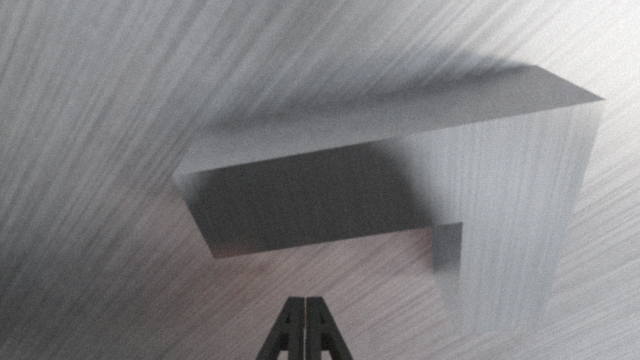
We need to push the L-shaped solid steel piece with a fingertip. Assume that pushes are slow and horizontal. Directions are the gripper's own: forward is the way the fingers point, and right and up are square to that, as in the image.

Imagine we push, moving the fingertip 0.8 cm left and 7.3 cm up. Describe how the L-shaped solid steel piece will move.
It slides, and turns clockwise by about 45° (seen from above).

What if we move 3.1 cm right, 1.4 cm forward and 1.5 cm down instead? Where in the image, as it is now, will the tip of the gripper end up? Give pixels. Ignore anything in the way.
(389, 296)
